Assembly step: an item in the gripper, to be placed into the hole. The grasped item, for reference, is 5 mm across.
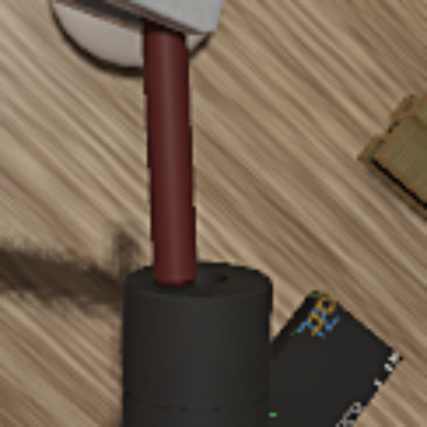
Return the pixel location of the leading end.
(175, 284)
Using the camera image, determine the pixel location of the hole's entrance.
(197, 278)
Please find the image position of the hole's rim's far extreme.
(197, 270)
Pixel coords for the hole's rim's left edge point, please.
(168, 277)
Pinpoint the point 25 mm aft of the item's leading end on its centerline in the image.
(165, 57)
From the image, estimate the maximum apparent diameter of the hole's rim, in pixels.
59 px
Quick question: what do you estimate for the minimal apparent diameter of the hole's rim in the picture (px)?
15 px
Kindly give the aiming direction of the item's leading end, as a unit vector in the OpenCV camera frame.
[0.05, 0.99, 0.13]
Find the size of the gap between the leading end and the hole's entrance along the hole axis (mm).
0.3 mm
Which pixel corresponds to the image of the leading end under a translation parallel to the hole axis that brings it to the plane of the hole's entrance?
(175, 286)
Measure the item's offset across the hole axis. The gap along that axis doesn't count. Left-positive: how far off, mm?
2.4 mm
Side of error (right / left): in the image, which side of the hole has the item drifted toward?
Left
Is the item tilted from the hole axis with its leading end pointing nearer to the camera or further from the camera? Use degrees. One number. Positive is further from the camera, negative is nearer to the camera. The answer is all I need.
-4.6
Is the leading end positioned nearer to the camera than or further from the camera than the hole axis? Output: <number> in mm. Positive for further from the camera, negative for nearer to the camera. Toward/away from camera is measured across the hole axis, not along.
-3.9
